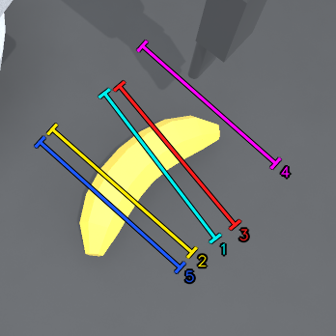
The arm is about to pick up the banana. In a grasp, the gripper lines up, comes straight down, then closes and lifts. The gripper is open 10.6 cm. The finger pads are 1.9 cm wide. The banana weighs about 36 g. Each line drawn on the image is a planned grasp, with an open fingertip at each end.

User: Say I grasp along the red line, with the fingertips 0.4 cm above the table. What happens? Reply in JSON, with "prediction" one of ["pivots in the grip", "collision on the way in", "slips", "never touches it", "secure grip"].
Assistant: {"prediction": "secure grip"}
